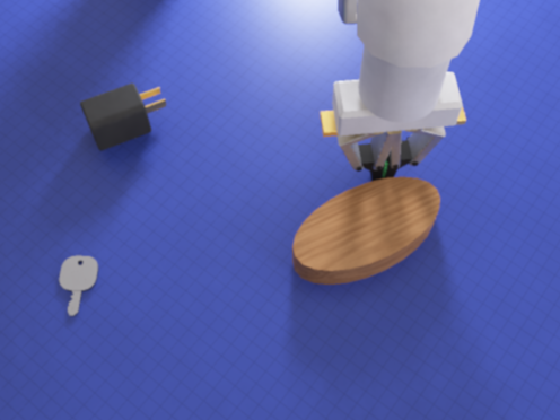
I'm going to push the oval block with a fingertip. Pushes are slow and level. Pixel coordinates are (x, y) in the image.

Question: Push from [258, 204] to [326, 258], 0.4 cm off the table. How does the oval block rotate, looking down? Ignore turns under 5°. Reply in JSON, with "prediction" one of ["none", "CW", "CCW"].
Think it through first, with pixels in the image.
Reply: In the image, it goes mostly right.
The center of mass is at [366, 229]. Projected to the push's height, it's at [365, 235].
The push's line passes below the center of mass.
Pushing right, below the center of mass, turns it counterclockwise.
Answer: {"prediction": "CCW"}
